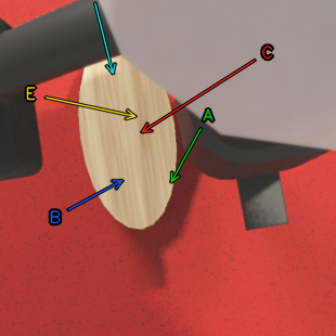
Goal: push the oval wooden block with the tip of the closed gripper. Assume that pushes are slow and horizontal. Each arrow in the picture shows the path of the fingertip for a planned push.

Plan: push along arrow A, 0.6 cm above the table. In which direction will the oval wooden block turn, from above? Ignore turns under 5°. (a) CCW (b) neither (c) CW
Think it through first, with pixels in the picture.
The push goes from [200, 128] to [171, 181].
In the picture, it goes mostly down.
The center of mass is at [128, 136].
The push's line passes right of the center of mass.
Pushing down, right of the center of mass, turns it clockwise.
Answer: c
